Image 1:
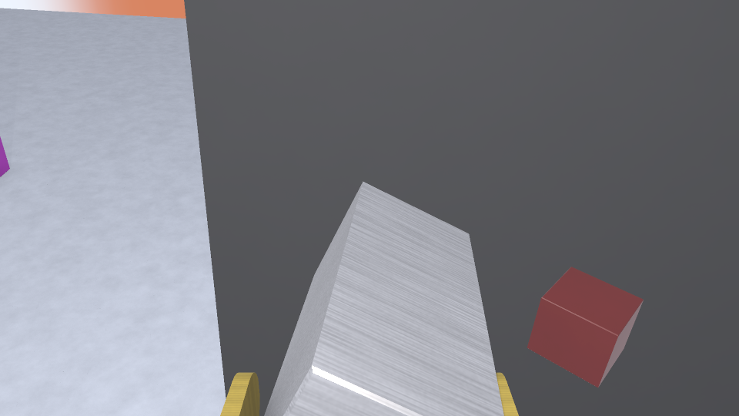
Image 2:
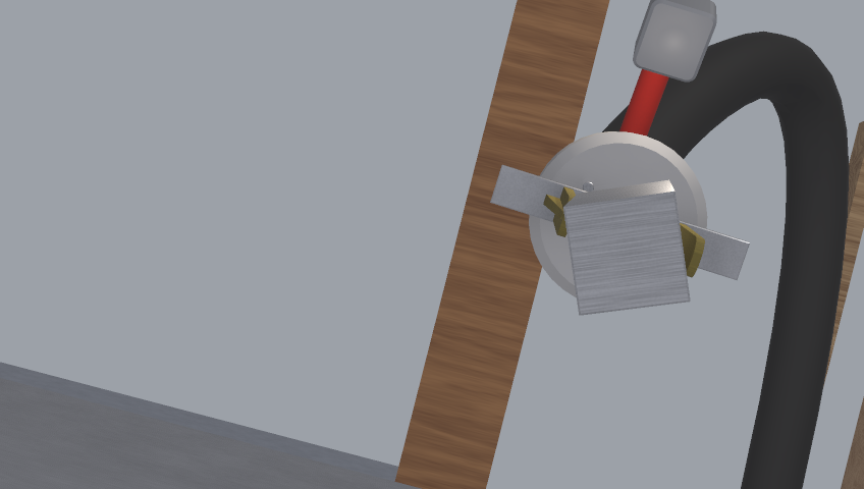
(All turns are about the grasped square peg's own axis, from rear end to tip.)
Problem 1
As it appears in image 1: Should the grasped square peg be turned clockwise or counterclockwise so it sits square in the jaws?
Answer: counterclockwise
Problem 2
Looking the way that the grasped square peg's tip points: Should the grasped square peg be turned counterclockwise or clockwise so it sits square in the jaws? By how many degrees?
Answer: counterclockwise, 26°
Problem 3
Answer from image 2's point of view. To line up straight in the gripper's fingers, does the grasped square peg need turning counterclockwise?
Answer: no
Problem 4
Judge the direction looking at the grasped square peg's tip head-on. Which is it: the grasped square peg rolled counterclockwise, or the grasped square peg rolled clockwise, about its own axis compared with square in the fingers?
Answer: counterclockwise
